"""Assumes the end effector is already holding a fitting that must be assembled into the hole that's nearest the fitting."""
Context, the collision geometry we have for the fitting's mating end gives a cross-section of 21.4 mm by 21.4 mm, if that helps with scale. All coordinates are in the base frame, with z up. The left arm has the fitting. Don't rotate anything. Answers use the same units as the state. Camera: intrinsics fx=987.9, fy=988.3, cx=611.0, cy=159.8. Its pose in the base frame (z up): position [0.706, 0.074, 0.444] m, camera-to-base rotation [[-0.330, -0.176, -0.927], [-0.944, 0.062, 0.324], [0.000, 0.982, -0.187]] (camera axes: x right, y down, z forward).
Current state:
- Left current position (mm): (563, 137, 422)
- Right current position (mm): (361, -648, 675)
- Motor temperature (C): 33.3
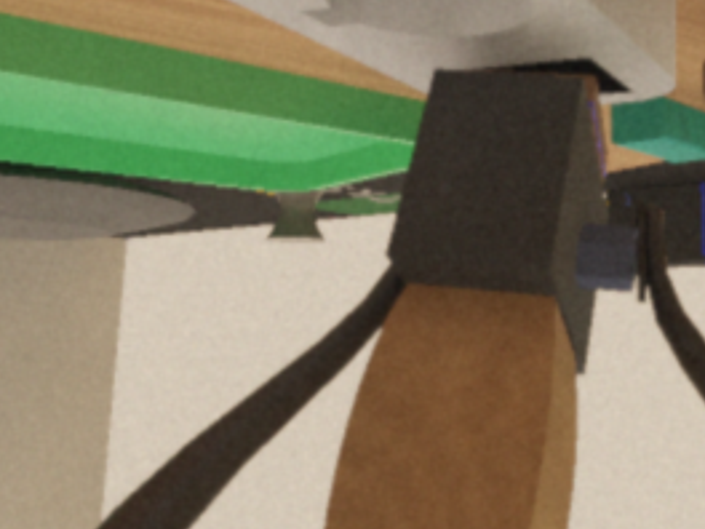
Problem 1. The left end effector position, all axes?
(563, 137, 422)

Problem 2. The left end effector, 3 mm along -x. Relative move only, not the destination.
(-3, 0, 0)
